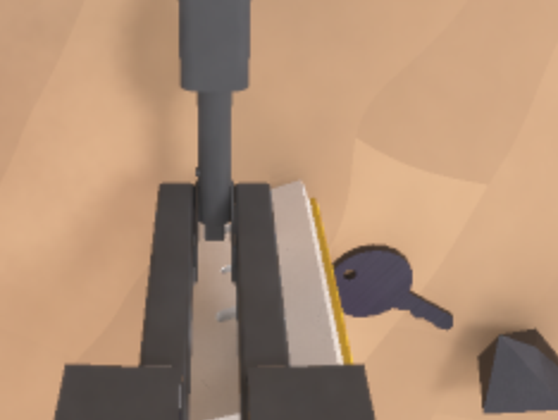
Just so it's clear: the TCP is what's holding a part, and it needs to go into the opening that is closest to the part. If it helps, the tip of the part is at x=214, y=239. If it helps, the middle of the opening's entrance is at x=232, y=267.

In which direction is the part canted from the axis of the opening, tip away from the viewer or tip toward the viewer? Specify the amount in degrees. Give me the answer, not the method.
away, 6 deg

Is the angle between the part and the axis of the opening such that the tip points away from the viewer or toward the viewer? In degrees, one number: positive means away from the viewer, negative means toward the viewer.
6

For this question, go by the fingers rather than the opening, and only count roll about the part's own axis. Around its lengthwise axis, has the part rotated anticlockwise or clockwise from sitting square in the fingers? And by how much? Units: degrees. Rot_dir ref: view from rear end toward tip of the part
Can't tell exactly from this view: somewhere between 33 deg clockwise and 14 deg anticlockwise. I'd look again from closer, or from another side.

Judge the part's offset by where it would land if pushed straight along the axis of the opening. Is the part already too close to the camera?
Yes

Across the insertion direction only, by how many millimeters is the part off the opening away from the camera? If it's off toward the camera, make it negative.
-3 mm

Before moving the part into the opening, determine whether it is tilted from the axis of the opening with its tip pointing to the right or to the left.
left

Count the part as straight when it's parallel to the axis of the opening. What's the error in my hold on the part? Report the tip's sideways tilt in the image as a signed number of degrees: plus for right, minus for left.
-20°

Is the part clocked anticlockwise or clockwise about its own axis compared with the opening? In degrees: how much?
Unclear from this view: probably between 41 deg clockwise and 6 deg anticlockwise. A closer look or another angle would help.
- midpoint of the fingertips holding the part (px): x=214, y=198
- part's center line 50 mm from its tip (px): x=214, y=33
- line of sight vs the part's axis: 51 deg
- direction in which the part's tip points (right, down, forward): [0.00, 0.90, 0.43]
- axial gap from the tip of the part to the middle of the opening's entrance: 12 mm
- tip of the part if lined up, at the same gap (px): x=214, y=231
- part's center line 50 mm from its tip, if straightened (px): x=125, y=48
